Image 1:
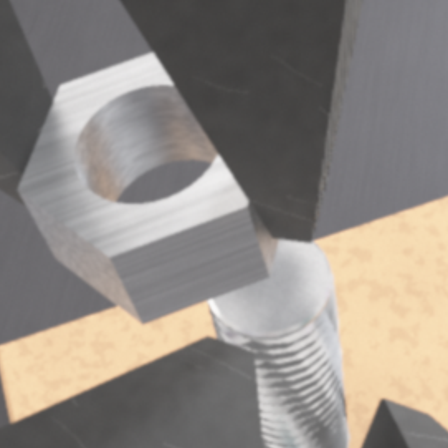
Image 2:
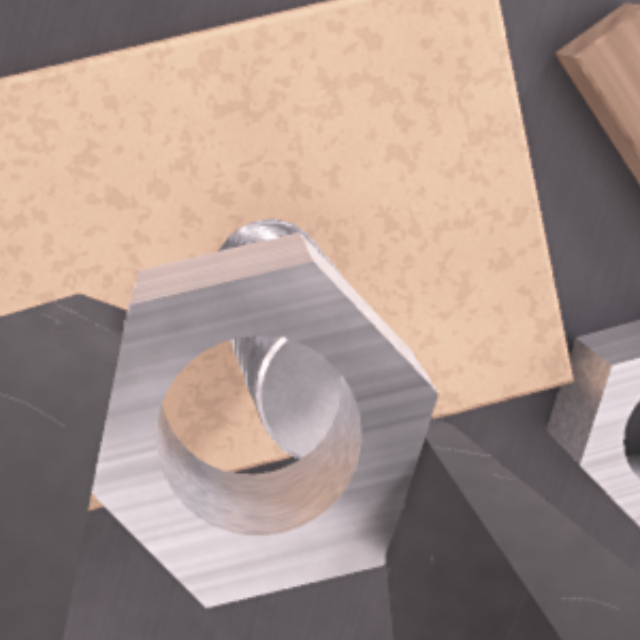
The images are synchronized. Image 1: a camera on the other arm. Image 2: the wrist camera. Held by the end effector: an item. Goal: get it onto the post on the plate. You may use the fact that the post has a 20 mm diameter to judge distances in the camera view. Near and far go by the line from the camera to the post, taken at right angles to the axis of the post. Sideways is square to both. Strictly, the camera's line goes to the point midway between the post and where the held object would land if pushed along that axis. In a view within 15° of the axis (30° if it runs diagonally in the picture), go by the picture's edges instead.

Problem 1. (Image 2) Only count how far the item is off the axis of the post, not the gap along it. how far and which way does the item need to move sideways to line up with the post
8.5 mm right
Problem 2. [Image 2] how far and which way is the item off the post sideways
8.5 mm left
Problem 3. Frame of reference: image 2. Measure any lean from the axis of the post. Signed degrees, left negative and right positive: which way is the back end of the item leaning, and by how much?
-3°
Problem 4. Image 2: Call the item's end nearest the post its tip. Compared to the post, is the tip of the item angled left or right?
Right.
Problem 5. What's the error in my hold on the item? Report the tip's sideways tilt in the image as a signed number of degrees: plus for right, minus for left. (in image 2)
3°
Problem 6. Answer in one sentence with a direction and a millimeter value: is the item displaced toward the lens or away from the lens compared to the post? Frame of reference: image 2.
It is displaced 9.6 mm toward the lens.
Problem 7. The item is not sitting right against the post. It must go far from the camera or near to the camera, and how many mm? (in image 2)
Far from the camera, by 9.6 mm.
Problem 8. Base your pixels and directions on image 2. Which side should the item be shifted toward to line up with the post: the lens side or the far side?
the far side
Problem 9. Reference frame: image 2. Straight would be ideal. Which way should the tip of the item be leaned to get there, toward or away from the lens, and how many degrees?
Toward the lens, 4°
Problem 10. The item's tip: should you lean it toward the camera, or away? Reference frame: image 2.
toward
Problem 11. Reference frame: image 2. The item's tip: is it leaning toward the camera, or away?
away
